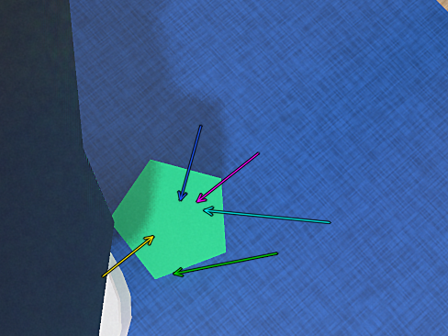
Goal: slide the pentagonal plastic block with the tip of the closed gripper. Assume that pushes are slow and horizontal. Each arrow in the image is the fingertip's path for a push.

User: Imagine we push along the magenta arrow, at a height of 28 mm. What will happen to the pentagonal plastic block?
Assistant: It slides along with almost no turn.

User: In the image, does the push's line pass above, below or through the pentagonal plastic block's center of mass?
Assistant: Through it

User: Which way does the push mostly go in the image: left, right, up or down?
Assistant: left

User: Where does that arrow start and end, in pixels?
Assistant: From [258, 153] to [197, 201]
